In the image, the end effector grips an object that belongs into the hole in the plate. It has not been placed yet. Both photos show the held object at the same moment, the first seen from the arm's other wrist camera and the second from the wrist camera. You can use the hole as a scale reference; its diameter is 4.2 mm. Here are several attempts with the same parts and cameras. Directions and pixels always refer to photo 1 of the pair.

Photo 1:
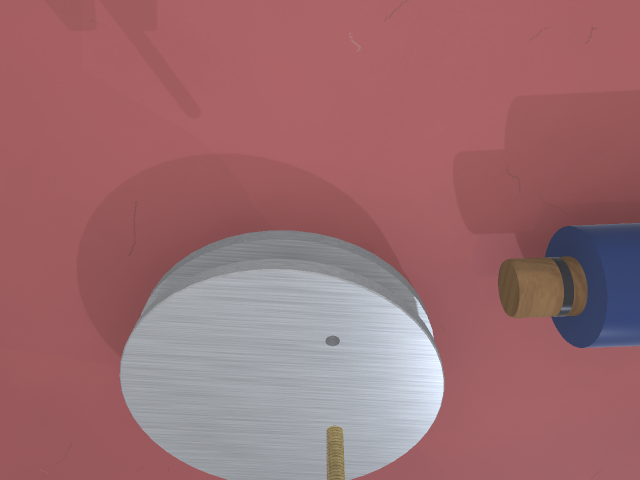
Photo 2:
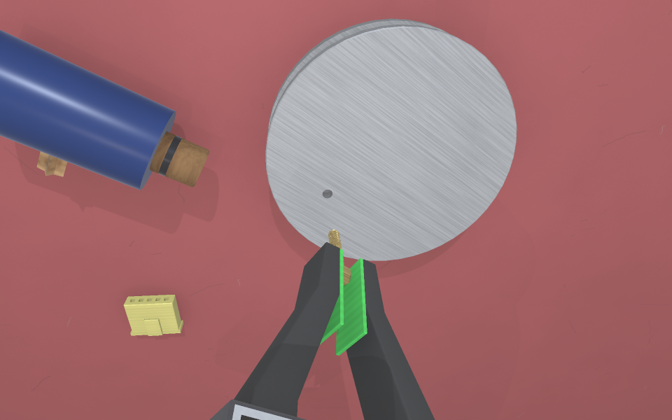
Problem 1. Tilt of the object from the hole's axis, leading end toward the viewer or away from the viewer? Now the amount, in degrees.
0 degrees
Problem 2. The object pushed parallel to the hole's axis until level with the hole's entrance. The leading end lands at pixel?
[332, 341]
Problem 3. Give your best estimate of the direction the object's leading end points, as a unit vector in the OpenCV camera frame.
[0.00, -0.52, 0.85]

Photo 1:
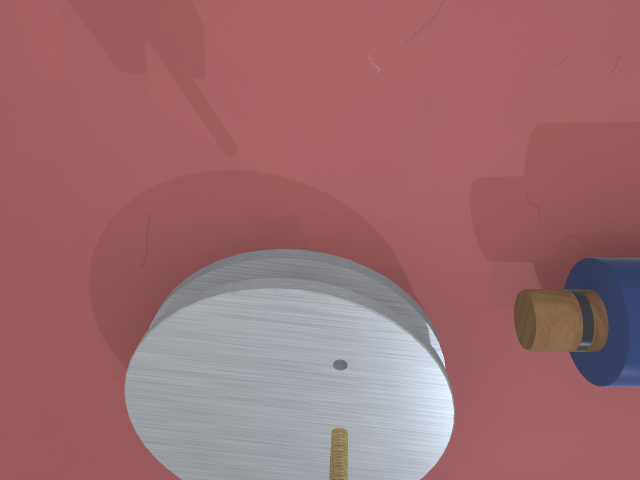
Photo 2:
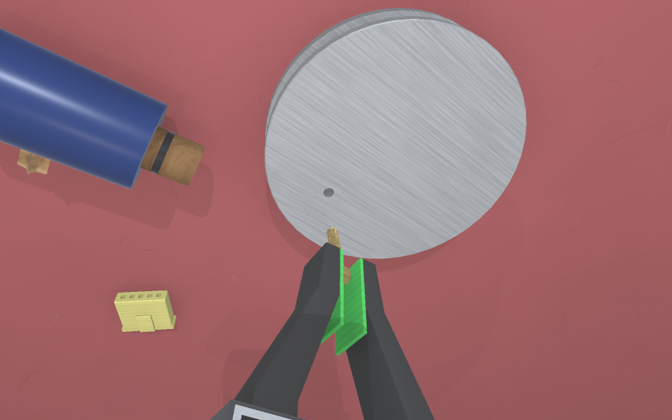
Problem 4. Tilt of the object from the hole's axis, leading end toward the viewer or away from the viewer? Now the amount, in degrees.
0 degrees
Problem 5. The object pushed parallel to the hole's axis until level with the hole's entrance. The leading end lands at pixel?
[341, 360]
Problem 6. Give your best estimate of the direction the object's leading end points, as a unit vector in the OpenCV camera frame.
[0.05, -0.49, 0.87]

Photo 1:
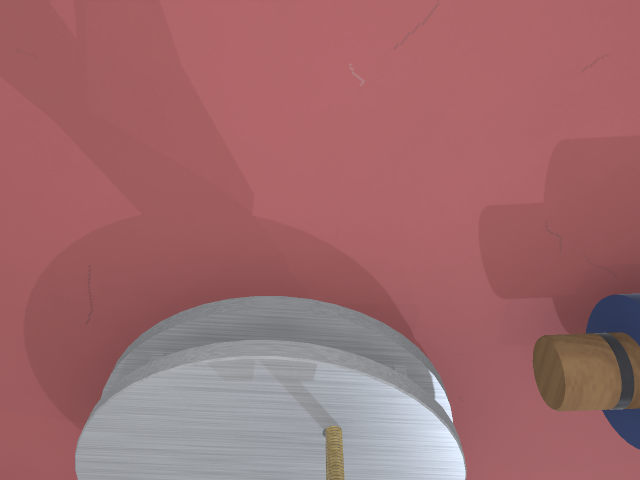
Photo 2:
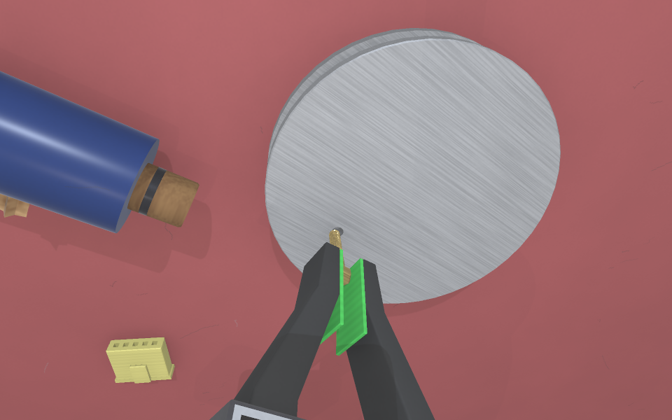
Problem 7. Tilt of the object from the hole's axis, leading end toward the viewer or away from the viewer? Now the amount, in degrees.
0 degrees
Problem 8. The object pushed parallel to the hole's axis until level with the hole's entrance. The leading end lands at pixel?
[333, 429]
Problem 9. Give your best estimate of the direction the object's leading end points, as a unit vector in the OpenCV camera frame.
[-0.01, -0.52, 0.85]

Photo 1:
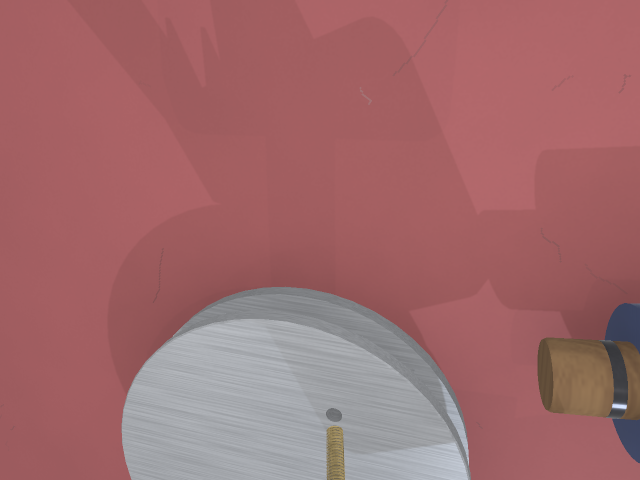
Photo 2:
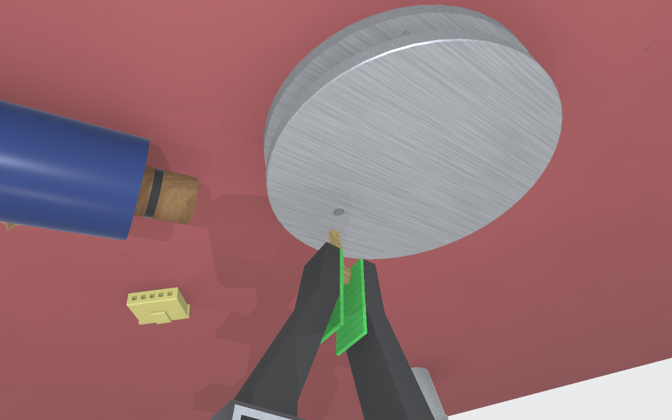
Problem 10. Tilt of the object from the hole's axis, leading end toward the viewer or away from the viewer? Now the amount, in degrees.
11 degrees toward
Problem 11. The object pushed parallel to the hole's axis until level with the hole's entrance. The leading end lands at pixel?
[341, 406]
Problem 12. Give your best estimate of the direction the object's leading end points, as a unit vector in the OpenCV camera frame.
[0.00, -0.52, 0.85]
